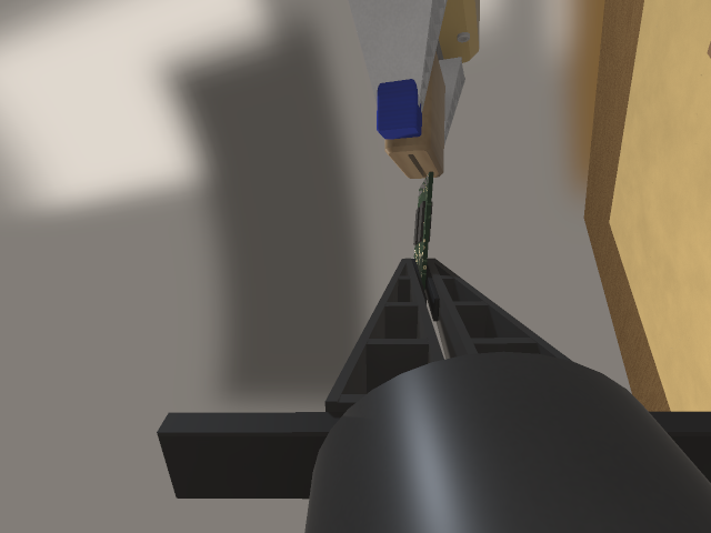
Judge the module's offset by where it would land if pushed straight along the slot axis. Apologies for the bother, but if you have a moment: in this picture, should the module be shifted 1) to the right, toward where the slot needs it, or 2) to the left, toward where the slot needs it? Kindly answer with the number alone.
2
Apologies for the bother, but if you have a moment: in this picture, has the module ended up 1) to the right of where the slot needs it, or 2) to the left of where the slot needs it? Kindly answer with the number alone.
1
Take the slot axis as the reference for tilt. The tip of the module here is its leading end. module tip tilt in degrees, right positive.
3
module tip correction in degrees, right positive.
-3
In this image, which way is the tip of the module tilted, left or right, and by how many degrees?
Right, 3 degrees
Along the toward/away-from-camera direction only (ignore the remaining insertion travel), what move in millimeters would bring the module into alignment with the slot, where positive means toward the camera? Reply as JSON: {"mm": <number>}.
{"mm": 13.0}
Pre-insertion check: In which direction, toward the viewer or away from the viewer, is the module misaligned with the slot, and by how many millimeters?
Away from the viewer, 13.0 mm
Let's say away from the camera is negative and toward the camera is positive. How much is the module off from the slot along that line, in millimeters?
-13.0 mm
